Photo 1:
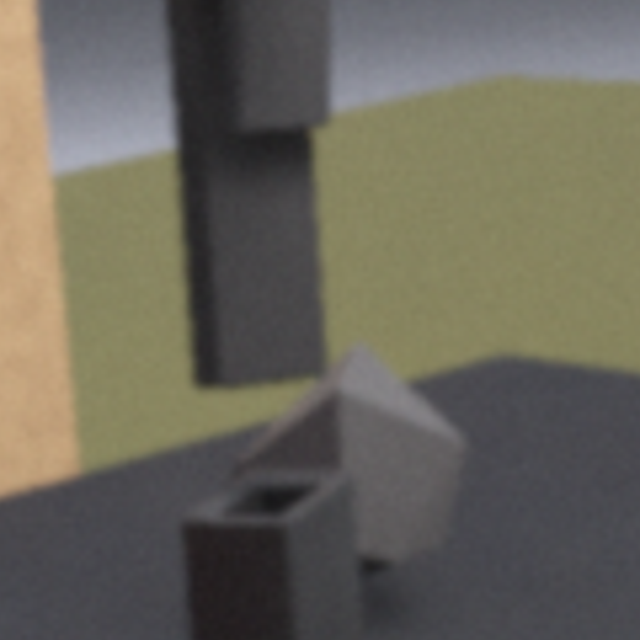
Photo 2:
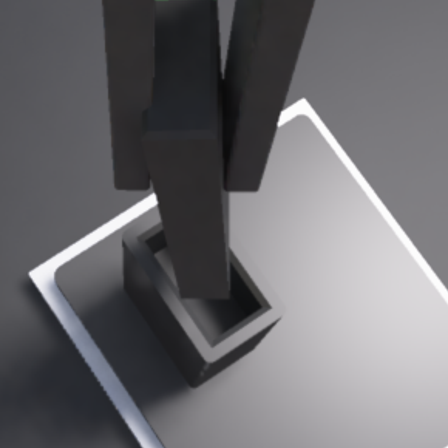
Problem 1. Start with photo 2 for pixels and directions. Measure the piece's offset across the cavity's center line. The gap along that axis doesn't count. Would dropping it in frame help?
Yes
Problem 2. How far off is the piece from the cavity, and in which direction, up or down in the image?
1.1 mm up
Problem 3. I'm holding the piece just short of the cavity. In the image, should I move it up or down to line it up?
down
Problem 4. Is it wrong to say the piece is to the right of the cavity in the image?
Yes
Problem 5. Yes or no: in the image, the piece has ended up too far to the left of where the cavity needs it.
Yes
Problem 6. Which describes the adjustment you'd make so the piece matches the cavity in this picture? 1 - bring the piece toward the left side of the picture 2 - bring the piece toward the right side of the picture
2
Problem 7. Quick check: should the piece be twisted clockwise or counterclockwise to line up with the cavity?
counterclockwise
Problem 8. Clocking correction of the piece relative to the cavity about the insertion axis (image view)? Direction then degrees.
CCW 35 deg
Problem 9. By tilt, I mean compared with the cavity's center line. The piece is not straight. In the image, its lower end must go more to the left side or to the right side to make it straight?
left
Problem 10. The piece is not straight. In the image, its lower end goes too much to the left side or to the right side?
right
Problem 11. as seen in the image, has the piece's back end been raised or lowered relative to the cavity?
it's been raised.
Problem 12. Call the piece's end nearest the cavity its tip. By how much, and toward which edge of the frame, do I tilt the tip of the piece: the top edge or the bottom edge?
5° toward the top edge
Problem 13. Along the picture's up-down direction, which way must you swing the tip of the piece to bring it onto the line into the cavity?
Upward
